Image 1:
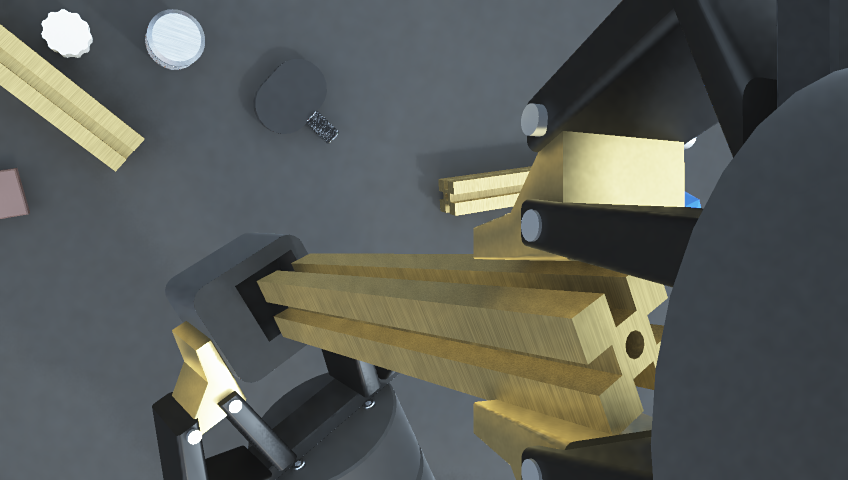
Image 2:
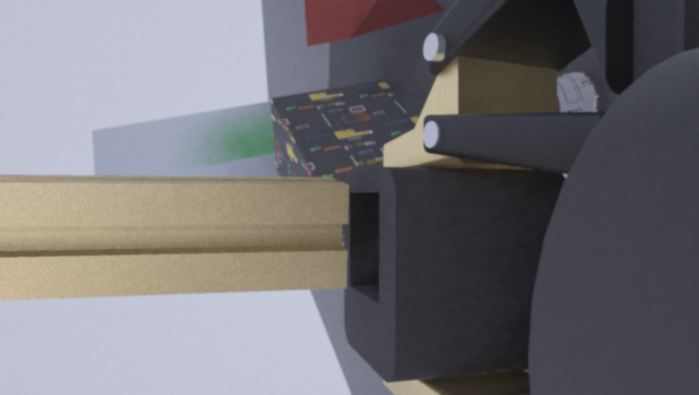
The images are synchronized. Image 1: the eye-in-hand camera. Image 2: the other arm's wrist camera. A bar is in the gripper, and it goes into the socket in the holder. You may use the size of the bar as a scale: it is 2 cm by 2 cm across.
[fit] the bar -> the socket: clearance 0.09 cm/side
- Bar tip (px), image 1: [297, 294]
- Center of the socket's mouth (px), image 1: [280, 295]
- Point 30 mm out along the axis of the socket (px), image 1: [320, 305]
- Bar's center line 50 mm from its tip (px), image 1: [370, 305]
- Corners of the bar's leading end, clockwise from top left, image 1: [256, 281], [310, 253], [334, 306], [283, 336]
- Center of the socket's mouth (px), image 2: [363, 242]
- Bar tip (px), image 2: [338, 228]
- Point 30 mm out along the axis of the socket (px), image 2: [218, 245]
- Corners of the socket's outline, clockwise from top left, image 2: [349, 192], [379, 190], [379, 303], [349, 285]
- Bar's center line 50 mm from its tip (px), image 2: [77, 231]
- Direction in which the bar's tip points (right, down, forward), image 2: [0.98, 0.00, 0.21]
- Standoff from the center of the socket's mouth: 5.8 mm
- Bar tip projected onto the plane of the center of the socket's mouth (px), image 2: [364, 228]
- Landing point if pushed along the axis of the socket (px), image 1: [289, 292]
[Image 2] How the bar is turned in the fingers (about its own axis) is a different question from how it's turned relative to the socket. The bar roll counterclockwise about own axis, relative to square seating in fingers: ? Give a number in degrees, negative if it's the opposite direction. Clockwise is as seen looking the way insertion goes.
+26
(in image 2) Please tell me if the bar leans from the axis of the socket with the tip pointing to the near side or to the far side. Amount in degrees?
Near side, 3 deg
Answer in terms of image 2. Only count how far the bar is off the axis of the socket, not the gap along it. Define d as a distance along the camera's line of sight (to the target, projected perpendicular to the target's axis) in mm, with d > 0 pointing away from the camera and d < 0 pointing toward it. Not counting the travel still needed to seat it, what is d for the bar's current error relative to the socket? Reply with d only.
-1.4
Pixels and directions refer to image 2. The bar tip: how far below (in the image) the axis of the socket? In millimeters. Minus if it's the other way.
-3.1
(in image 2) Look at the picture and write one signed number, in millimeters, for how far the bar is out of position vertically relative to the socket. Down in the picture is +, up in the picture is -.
-3.1 mm
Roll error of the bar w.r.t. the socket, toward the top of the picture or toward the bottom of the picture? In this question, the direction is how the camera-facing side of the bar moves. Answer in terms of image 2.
Down
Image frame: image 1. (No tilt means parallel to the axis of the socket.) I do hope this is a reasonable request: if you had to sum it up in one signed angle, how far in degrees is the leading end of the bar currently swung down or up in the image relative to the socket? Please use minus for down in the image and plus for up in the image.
-2°
